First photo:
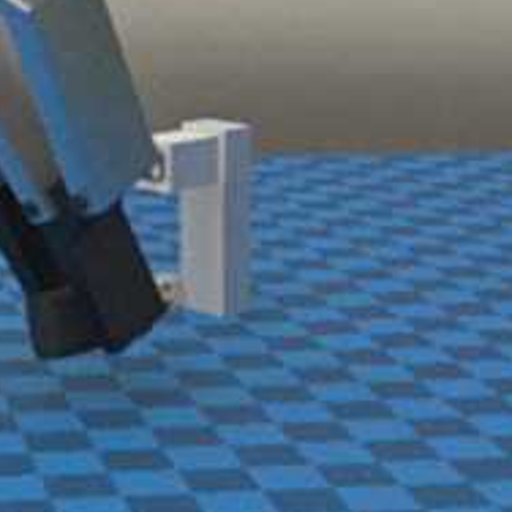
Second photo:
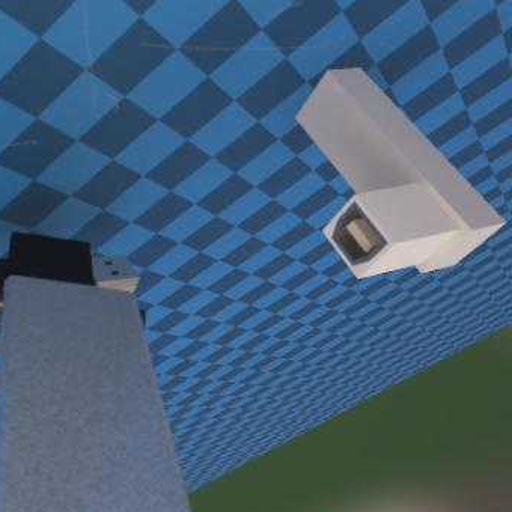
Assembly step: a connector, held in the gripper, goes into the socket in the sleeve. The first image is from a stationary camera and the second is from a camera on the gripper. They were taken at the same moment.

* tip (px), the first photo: (175, 290)
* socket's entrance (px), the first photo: (153, 164)
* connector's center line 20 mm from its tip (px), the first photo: (110, 309)
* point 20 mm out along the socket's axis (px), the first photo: (96, 174)
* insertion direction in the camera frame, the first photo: [0.75, -0.04, 0.66]
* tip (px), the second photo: (128, 277)
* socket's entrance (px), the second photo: (356, 237)
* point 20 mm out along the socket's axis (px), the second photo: (276, 253)
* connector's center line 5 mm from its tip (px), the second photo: (110, 279)
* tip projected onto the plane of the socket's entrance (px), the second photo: (226, 256)
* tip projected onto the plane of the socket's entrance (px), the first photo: (259, 271)
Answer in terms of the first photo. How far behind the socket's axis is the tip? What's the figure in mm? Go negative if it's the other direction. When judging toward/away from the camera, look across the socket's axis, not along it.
-27
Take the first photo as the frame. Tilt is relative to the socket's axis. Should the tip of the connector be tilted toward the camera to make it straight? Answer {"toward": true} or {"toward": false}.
{"toward": false}
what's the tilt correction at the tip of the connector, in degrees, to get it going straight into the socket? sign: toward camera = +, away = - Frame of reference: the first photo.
-3°
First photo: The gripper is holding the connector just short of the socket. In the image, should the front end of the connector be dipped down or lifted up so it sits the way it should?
down
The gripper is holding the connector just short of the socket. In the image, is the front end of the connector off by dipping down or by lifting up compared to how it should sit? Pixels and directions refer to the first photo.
up
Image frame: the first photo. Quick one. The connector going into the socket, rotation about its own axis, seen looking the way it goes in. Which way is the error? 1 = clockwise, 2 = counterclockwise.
2
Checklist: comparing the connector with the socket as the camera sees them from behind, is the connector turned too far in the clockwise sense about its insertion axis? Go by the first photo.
No
